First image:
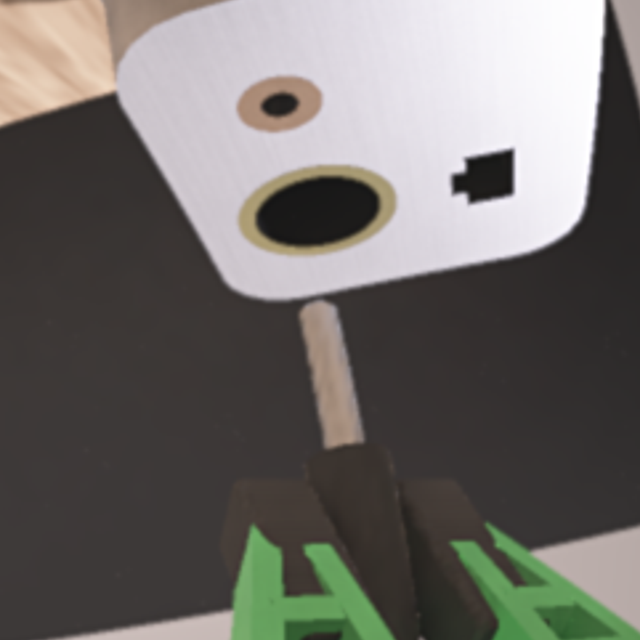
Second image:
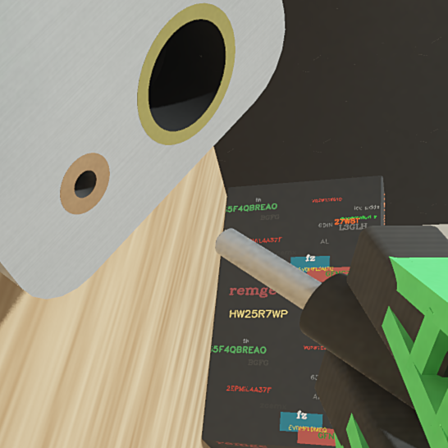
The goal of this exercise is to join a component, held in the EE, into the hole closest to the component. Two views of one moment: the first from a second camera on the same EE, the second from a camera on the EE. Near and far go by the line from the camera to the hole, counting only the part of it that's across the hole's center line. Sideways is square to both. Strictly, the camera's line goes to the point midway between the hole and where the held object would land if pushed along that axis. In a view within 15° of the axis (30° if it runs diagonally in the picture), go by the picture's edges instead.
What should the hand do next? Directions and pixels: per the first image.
Swing the component's rear end 5° away from the viewer, pivoting on its tip. Move the component 0.9 mm to the right and 3.3 mm toward the viewer. Then push it straight in.
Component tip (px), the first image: (316, 308)
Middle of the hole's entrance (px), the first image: (280, 104)
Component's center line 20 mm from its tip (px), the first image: (350, 480)
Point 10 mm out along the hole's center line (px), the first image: (296, 171)
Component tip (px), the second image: (222, 239)
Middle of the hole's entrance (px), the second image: (85, 184)
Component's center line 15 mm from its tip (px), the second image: (306, 292)
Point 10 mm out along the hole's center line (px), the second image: (127, 207)
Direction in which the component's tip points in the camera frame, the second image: [-0.55, -0.50, 0.67]
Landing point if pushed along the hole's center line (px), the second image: (101, 174)
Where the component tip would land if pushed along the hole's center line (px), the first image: (277, 122)

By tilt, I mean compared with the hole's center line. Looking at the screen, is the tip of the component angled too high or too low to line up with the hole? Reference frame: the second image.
Too high

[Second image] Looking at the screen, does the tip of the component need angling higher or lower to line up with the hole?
Lower
